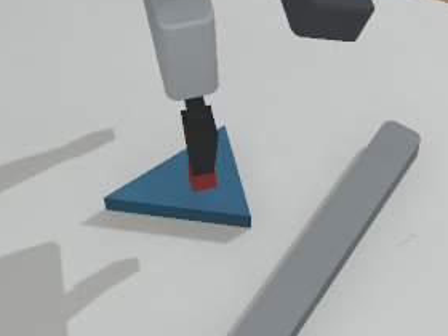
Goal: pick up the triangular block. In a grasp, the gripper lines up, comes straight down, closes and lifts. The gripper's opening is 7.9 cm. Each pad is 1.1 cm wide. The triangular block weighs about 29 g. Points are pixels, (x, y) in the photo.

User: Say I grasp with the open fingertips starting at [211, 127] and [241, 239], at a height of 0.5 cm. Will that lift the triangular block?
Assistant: Yes.
